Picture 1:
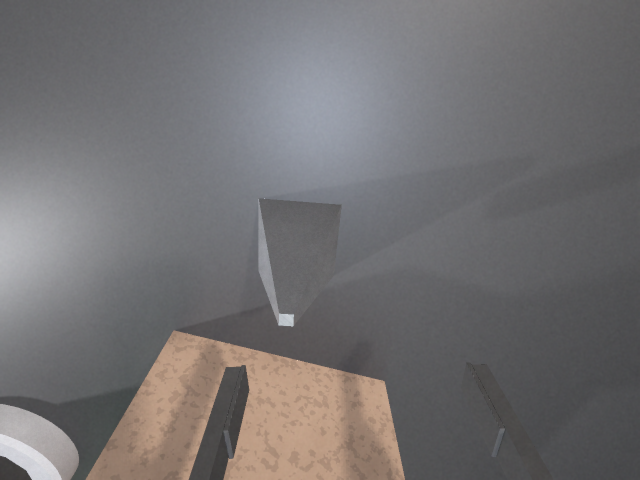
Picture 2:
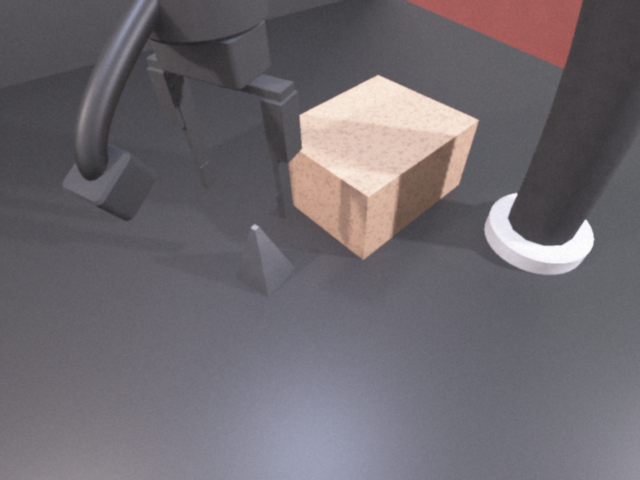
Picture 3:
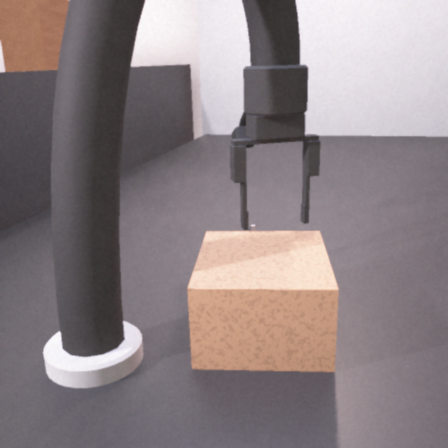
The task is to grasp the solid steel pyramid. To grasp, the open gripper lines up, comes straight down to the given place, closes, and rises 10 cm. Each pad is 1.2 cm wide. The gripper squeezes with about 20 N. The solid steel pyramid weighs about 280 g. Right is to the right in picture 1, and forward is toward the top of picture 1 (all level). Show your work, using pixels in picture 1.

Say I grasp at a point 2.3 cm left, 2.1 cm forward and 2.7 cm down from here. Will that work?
Open fingertips: (198, 284) and (388, 282)
Their height above the table: 4.0 cm
Way in: clear.
The fingers overlap it by 2.3 cm from their tips.
Width at the pads: 1.7 cm
Once gripped, the pads press on it about 15° from head-on.
Weight: about 280 g
Center of mass: (295, 255), 0.0 cm horizontally from the middle of where it's gripped
The pads can hold that.
Answer: Yes.
